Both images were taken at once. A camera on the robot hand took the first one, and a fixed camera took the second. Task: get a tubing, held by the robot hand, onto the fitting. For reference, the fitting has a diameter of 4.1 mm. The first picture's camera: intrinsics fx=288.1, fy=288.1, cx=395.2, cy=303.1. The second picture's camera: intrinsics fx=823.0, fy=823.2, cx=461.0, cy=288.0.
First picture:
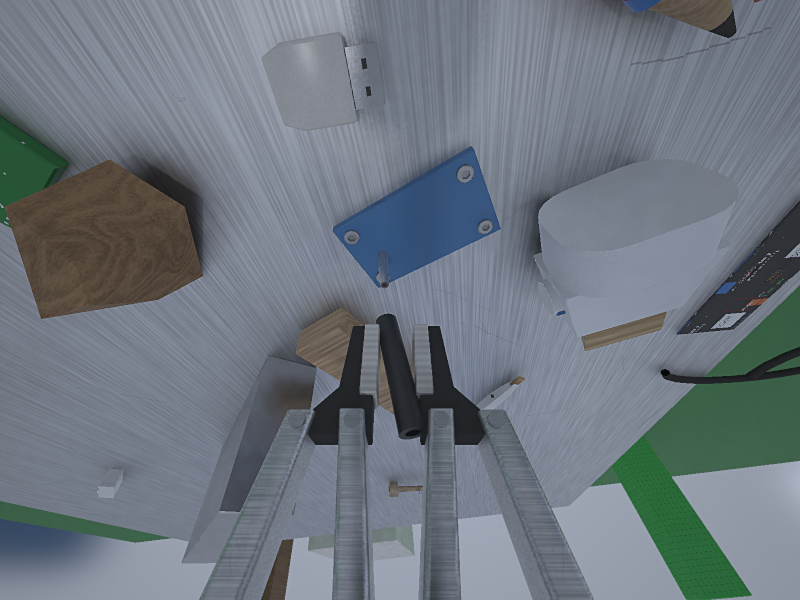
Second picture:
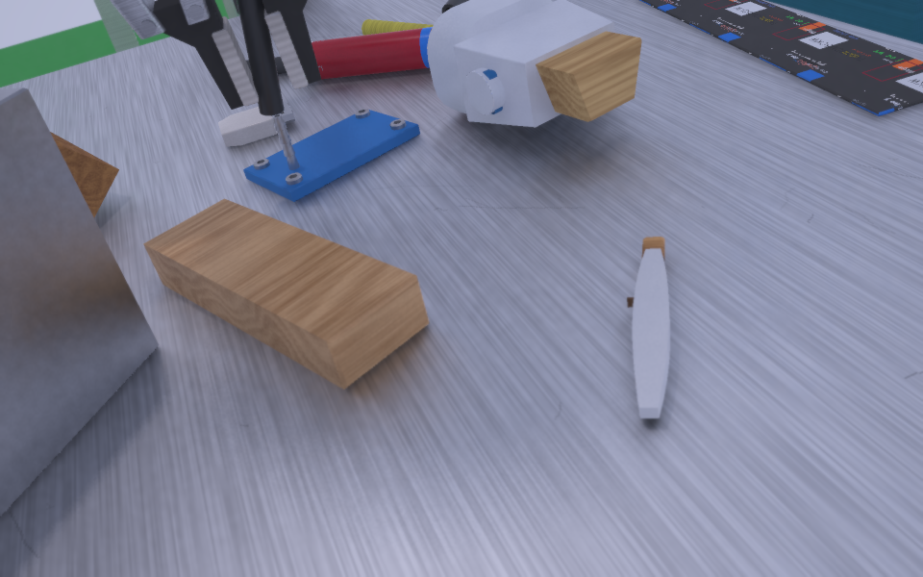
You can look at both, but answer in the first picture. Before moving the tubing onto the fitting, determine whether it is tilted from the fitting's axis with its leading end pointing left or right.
left
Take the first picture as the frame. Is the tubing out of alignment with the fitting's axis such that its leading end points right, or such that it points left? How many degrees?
7 degrees left
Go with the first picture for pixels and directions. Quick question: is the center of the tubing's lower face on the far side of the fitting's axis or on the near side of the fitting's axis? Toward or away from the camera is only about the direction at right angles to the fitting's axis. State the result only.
far side
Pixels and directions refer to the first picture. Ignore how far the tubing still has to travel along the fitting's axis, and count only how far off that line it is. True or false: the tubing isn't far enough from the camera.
False
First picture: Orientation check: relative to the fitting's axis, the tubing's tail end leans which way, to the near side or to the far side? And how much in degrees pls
1 degree to the far side
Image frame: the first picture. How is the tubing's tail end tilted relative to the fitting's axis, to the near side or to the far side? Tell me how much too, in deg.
1 degree to the far side
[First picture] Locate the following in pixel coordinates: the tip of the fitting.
(384, 285)
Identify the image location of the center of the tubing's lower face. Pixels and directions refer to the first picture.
(386, 320)
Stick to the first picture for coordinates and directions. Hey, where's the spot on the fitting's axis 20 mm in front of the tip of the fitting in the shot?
(387, 324)
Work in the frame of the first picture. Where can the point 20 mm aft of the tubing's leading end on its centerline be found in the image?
(396, 363)
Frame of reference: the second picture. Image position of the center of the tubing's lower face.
(272, 111)
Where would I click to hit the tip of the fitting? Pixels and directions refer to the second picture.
(276, 115)
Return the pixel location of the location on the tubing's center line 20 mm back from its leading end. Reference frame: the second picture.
(260, 52)
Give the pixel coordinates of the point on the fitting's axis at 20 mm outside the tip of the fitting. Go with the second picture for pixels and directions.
(258, 61)
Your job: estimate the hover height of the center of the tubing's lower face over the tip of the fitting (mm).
6.4
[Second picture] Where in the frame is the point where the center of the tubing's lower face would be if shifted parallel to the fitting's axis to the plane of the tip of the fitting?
(278, 128)
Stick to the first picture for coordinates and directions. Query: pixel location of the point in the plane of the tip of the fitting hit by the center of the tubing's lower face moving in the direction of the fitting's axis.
(385, 309)
